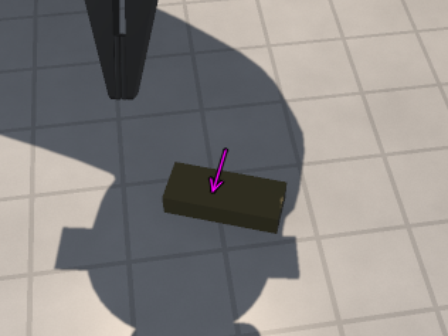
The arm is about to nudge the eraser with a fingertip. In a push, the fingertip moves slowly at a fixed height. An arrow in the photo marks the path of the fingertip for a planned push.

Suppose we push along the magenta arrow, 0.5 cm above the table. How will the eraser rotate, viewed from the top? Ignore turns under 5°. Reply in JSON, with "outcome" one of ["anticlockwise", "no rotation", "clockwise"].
{"outcome": "anticlockwise"}
